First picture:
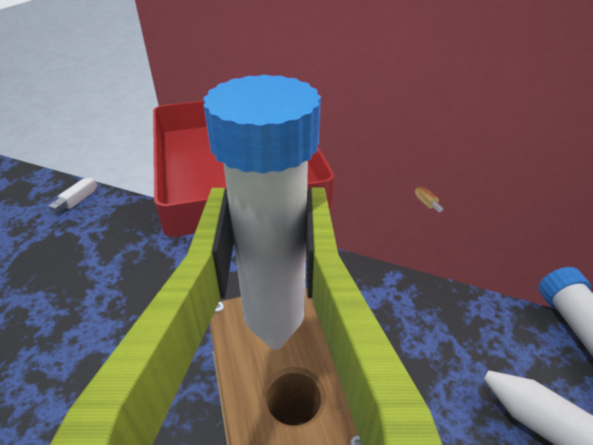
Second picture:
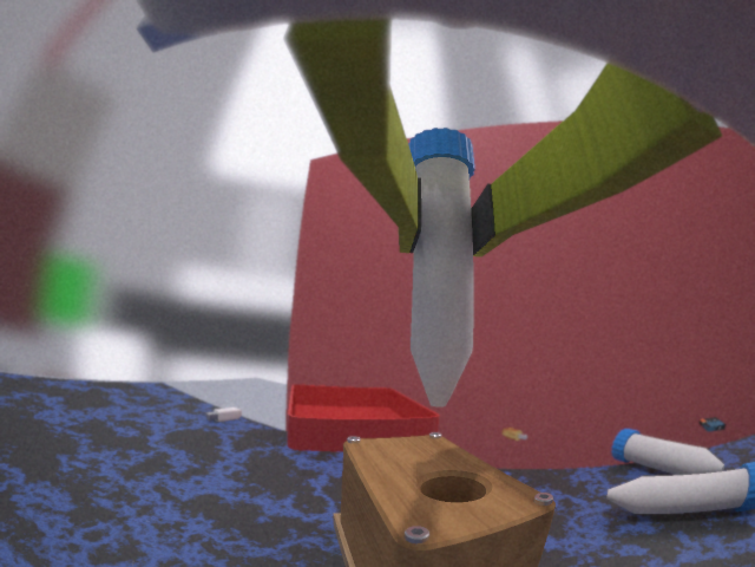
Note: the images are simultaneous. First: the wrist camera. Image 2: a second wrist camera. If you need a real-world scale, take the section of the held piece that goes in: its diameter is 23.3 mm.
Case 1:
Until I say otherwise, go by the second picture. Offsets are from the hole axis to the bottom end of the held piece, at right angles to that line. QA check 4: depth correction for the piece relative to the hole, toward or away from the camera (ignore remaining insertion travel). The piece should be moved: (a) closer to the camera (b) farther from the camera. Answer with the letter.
a
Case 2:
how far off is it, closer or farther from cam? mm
farther, 5 mm
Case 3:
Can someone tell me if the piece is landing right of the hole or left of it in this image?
It's landing left of it.
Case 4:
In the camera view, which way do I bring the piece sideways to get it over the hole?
To the right
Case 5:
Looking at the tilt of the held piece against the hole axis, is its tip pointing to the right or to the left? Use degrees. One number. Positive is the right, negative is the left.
0.0
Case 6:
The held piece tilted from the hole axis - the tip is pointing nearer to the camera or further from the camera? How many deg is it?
0.0 degrees
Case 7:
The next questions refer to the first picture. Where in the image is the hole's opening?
(293, 395)
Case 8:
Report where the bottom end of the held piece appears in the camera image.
(275, 343)
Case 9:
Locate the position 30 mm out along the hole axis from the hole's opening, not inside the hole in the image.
(293, 359)
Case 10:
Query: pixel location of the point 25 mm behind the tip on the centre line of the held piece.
(273, 305)
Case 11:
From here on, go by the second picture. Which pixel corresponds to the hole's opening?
(454, 484)
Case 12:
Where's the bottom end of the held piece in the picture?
(438, 405)
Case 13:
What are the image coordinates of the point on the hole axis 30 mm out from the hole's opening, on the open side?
(462, 410)
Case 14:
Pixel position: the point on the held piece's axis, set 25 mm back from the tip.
(441, 339)
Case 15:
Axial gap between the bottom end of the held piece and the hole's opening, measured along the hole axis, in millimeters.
30 mm
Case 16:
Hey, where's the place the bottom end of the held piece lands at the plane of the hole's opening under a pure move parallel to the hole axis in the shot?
(431, 478)
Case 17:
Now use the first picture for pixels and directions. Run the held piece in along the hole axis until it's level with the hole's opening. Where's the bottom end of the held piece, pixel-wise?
(277, 381)
